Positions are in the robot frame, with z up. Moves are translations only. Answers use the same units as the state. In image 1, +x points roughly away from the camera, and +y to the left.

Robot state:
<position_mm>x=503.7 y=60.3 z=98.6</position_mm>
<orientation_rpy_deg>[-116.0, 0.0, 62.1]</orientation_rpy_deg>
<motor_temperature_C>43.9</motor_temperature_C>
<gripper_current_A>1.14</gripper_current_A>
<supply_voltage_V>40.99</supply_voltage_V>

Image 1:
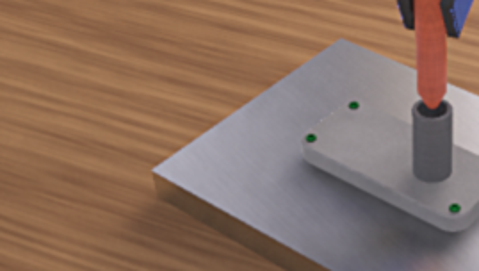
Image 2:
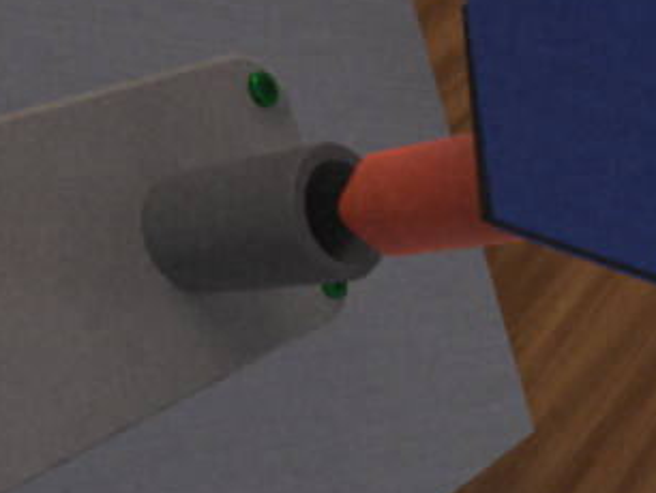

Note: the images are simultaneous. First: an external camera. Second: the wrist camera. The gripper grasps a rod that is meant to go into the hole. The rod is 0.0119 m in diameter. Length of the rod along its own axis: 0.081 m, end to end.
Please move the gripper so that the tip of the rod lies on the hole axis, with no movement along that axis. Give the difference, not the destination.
x=-0.1 y=0.0 z=0.0
